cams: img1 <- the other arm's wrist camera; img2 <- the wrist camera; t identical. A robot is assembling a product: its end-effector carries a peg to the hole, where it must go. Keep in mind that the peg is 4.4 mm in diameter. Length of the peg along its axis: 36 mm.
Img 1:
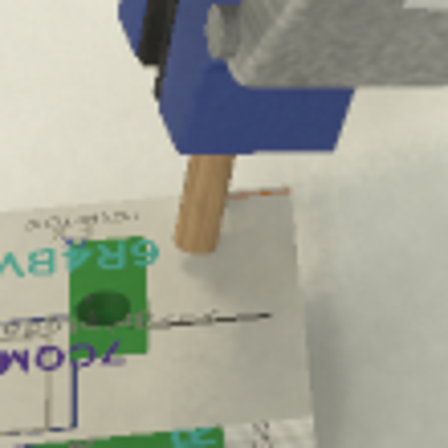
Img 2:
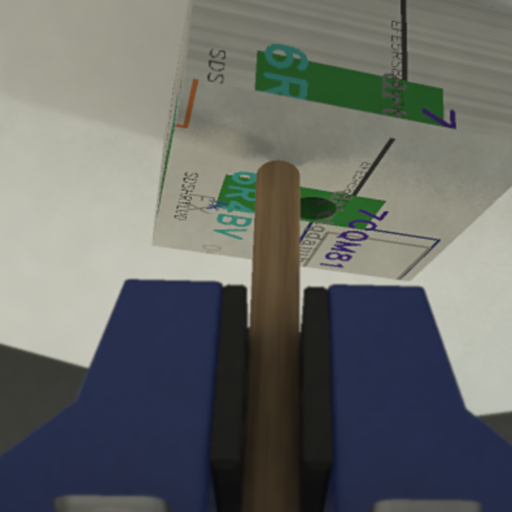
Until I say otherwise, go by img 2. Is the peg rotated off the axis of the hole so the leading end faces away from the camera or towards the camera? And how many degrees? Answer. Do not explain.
15° away
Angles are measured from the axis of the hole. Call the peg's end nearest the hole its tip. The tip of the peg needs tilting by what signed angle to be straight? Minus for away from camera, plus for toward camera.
+15°
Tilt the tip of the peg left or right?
Right
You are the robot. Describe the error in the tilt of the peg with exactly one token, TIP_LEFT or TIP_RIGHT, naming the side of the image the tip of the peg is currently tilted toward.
TIP_LEFT
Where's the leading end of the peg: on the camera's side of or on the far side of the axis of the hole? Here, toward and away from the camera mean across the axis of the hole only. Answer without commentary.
camera's side
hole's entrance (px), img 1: (103, 308)
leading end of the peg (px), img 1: (195, 242)
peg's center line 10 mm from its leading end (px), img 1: (211, 158)
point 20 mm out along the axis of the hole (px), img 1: (78, 143)
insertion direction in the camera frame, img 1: [0.03, 0.75, 0.66]
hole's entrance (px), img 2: (313, 208)
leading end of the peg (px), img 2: (278, 176)
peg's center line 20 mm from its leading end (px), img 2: (274, 346)
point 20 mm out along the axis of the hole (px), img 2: (308, 378)
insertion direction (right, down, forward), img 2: [0.03, -0.93, 0.36]
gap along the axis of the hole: 2.2 mm
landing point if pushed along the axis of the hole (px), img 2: (279, 157)
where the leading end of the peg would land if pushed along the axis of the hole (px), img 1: (197, 259)
